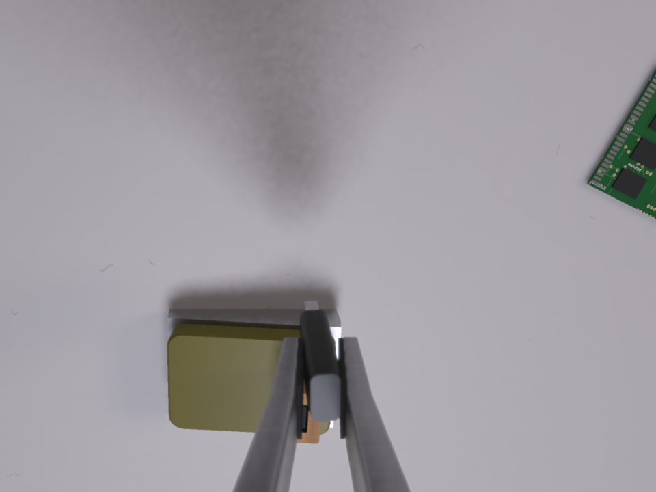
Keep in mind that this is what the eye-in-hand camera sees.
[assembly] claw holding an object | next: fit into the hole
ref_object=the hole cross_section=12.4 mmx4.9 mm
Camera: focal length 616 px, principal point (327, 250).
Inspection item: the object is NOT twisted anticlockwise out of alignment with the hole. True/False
False
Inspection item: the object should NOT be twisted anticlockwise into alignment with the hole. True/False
True
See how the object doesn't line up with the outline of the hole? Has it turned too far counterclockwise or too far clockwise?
counterclockwise
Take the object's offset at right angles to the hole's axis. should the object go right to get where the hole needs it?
no
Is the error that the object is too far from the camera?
No
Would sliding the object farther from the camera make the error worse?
No
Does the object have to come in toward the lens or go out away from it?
out
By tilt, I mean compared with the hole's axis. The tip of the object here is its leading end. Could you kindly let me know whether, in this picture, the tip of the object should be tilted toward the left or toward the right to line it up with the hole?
The tip should be tilted toward the right.
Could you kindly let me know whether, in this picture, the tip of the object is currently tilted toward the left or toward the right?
The tip is tilted toward the left.
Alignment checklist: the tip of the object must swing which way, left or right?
right
